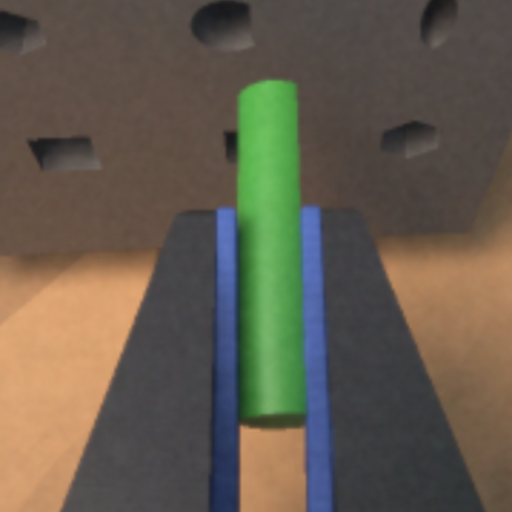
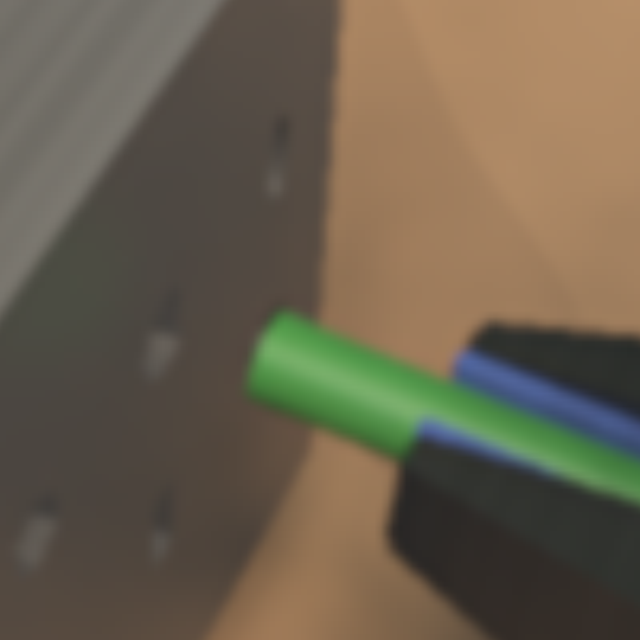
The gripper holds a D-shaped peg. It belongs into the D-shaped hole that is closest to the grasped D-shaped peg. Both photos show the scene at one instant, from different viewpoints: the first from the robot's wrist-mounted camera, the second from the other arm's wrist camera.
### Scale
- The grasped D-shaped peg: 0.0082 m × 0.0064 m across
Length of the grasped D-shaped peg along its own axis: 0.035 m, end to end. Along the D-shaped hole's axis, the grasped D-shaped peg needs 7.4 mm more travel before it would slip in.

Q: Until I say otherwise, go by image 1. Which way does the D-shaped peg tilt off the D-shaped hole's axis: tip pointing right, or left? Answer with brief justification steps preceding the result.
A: Tip at (274, 100)
30 mm back along its center line: (279, 364)
If it were straight, that would be at (288, 358)
The difference has a component of 8.7 px left
At about 10.37 px/mm, that's 8.7 / 10.37 = 0.8 mm
Its back end leans asin(0.8 / 30) = 2° that way, so its tip points right
Answer: right
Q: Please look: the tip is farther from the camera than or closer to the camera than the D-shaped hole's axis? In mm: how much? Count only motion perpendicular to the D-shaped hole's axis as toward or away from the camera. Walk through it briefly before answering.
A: Image 1: tip at (274, 100), D-shaped hole at (229, 26)
Image 2: tip at (268, 355), D-shaped hole at (167, 331)
Let g be the gap along the axis, d the offset away from image 1's camera, and s the offset to the right in image 1
s ≈ 4.8 mm
In image 1 it looks 8.2 mm out along the axis: 0.76 g + 0.65 d - 0.02 s = 8.2
In image 2 it looks -0.9 mm across the axis (down is positive): 0.66 d - 0.75 s = -0.9
Solving: g = 7.4 mm, d = 4.1 mm
Answer: farther, 4.1 mm
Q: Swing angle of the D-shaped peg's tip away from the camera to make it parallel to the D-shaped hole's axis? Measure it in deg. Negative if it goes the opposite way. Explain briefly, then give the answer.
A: Tip at (274, 100)
30 mm back along its center line: (279, 364)
If it were straight, that would be at (288, 358)
The difference has a component of 6.3 px farther from the camera
At about 3.29 px/mm, that's 6.3 / 3.29 = 1.9 mm
Its back end leans asin(1.9 / 30) = 4° that way, so its tip points closer to the camera
Answer: 4
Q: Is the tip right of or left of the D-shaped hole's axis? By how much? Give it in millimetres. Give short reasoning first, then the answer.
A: Tip at (274, 100), D-shaped hole at (229, 26)
Gap along the axis ≈ 7.4 mm
Pushed straight in, it lands at (271, 48)
Its miss has a component of 42.0 px right
Scale that way ≈ 8.75 px/mm
Offset = 42.0 / 8.75 = 4.8 mm
Answer: right, 4.8 mm
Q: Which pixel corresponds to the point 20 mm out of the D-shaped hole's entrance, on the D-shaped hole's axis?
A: (232, 181)
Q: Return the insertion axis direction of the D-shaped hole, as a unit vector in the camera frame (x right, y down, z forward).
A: [-0.08, -0.87, 0.48]
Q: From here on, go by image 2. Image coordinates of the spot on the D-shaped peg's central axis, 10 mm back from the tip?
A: (374, 400)
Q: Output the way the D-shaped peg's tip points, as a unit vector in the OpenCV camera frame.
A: [-0.91, -0.34, 0.25]
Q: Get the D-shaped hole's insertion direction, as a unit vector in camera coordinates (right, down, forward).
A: [-0.92, -0.28, 0.27]
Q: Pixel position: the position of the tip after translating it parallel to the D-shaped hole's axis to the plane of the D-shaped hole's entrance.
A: (189, 328)
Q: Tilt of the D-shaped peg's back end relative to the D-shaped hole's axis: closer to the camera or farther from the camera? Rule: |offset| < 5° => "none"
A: none
